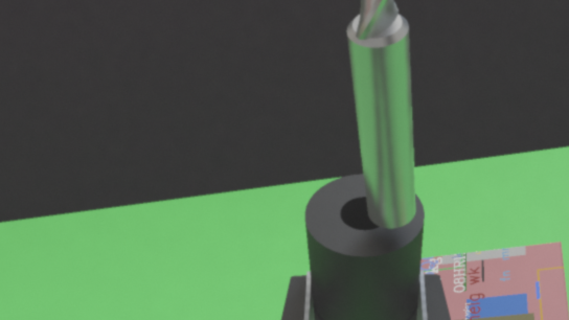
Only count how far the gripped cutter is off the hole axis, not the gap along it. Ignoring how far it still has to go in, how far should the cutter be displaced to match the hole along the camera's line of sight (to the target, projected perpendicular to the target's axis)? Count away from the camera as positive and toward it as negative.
+3 mm
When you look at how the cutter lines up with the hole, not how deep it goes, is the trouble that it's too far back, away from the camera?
No
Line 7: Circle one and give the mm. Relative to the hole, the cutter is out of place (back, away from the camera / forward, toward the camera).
Forward, toward the camera, 3 mm
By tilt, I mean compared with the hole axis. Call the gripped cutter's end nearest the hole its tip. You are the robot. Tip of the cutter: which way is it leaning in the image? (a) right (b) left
a
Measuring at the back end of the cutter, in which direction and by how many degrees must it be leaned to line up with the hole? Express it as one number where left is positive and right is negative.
-4°
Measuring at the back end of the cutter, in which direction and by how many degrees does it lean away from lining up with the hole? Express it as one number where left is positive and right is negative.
+4°
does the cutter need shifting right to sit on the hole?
no
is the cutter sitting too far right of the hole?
yes
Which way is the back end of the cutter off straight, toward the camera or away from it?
Toward the camera, by 4°.
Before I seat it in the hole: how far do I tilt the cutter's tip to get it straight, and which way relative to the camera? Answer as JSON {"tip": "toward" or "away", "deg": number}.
{"tip": "toward", "deg": 4}
